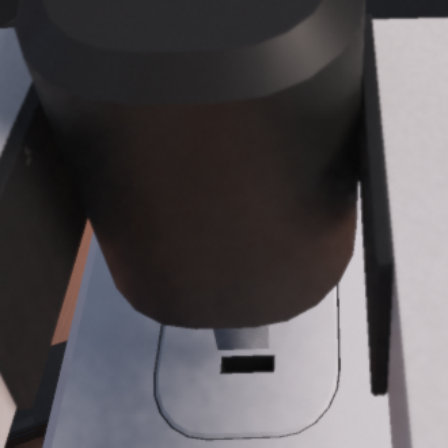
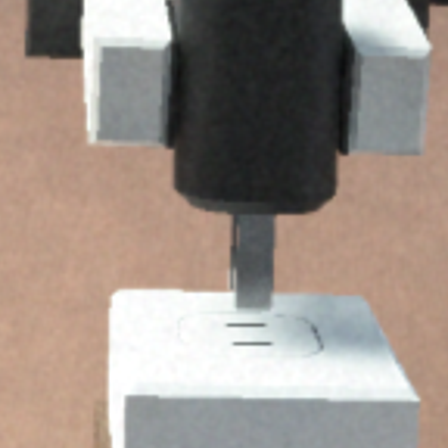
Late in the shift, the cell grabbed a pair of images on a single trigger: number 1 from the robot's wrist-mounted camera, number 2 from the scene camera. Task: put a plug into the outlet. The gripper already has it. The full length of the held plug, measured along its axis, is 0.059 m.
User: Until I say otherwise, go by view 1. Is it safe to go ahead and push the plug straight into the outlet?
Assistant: Yes. It's lined up and straight, so push it straight in.
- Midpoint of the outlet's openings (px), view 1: x=250, y=314
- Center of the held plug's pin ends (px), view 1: x=247, y=294
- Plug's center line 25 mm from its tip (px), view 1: x=230, y=188
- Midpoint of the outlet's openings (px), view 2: x=248, y=334
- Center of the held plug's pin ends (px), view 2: x=250, y=299
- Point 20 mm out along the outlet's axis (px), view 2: x=253, y=219
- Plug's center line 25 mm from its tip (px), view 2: x=255, y=155
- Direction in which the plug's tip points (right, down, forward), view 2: [-0.03, 1.00, 0.08]
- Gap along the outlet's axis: 0.0060 m
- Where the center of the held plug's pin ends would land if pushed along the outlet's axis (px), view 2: x=248, y=334
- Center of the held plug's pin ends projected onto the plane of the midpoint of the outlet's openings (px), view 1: x=250, y=314
